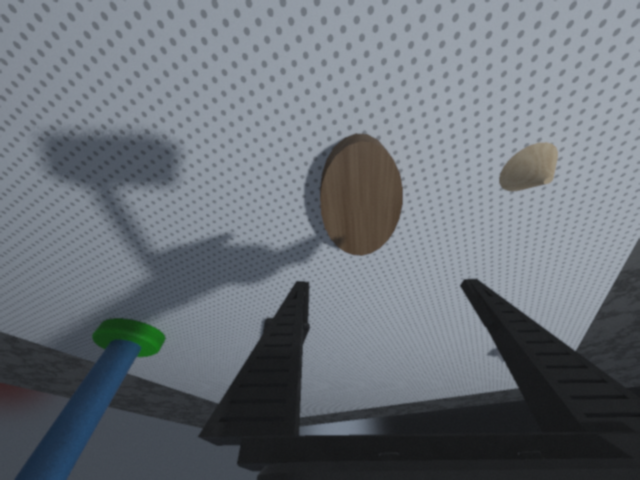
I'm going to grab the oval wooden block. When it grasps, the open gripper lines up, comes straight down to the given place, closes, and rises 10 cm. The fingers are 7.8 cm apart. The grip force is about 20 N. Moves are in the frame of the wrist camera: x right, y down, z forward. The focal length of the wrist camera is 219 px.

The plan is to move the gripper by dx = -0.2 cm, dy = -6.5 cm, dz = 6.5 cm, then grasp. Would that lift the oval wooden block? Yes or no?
Yes

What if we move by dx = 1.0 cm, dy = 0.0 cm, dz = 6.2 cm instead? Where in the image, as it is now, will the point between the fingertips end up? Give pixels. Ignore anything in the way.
(374, 267)

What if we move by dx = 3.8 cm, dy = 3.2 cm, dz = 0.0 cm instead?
(459, 345)

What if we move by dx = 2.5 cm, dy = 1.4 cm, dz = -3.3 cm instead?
(479, 339)
